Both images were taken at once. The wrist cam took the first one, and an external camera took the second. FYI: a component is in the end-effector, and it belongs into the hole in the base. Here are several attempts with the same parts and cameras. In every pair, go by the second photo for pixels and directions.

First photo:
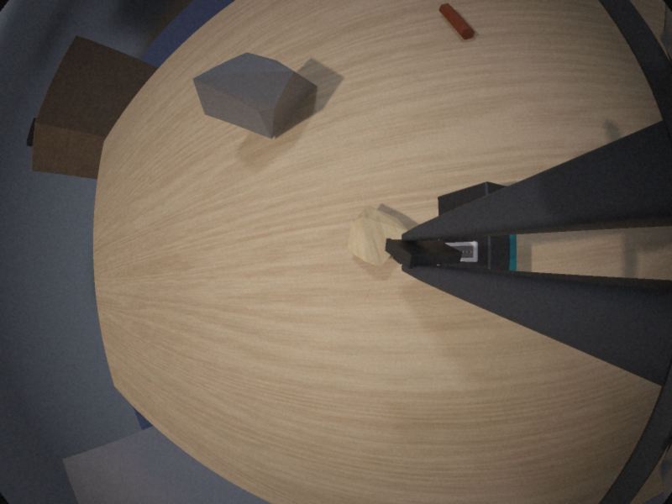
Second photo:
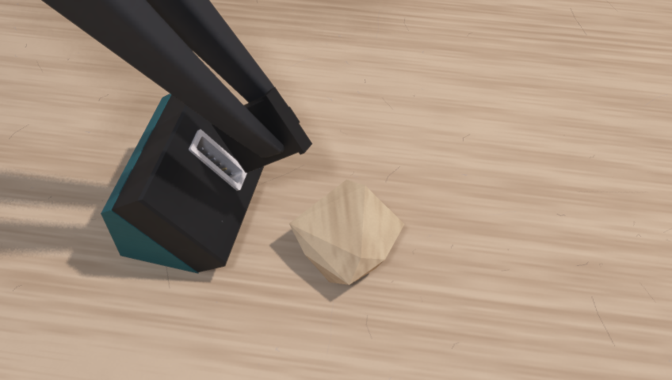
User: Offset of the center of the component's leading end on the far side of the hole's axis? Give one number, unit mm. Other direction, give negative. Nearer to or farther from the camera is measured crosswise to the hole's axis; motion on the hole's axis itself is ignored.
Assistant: -3
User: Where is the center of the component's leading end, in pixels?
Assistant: (232, 145)

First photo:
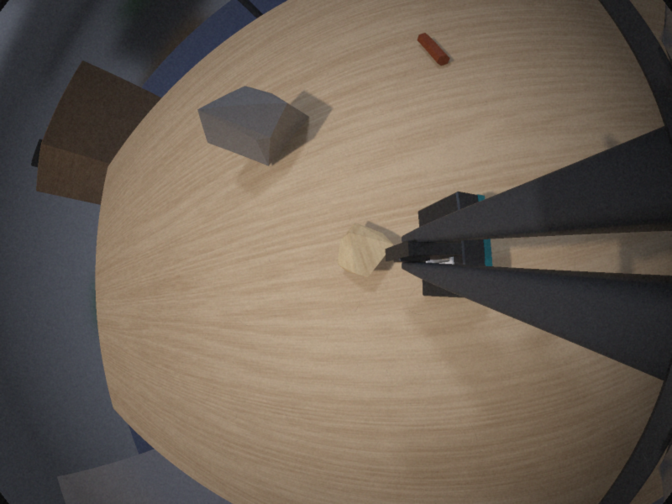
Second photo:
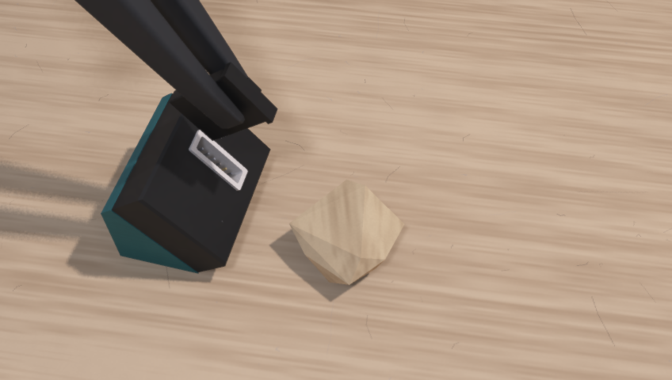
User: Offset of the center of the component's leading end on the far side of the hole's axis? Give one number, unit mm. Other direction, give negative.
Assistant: -13
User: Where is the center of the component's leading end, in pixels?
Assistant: (193, 116)

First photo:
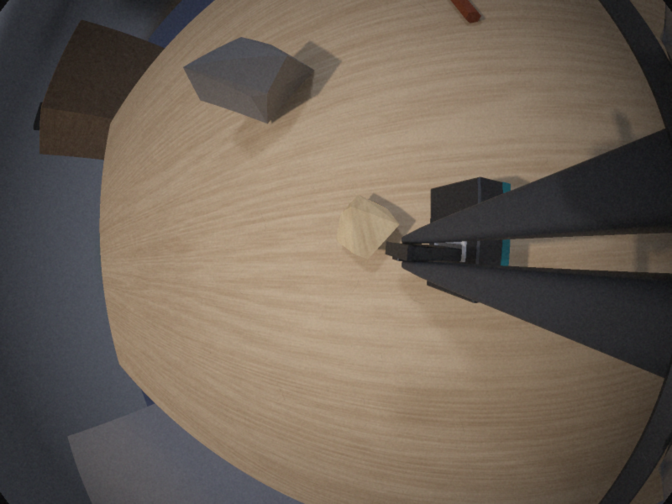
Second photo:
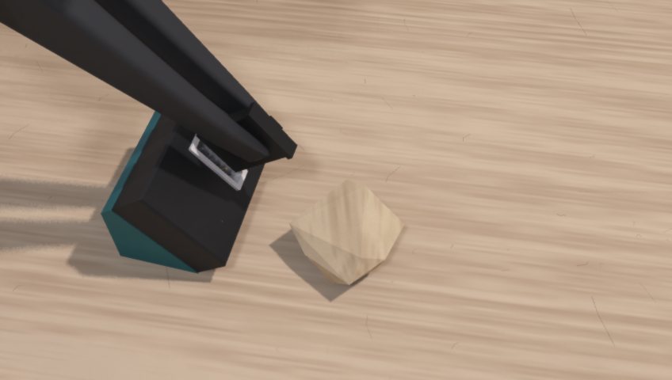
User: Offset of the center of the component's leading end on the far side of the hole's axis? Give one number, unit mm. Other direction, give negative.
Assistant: -1
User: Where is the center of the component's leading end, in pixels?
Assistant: (218, 149)
